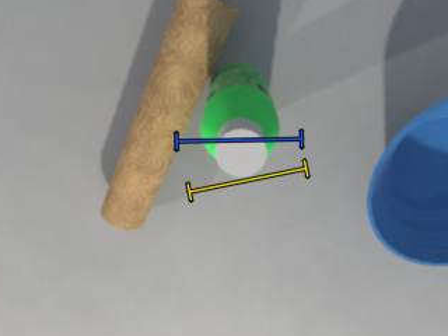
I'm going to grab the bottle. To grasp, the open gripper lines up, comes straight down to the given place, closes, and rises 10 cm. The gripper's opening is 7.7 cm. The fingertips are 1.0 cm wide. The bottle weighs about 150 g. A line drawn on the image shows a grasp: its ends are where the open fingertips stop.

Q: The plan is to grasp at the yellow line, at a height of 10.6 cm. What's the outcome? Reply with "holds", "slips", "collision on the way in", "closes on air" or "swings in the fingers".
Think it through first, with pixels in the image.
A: Open fingertips: [189, 191] and [306, 168]
Way in: clear.
Between the pads: nothing. They close 0.7 cm to the side of it.
Answer: closes on air
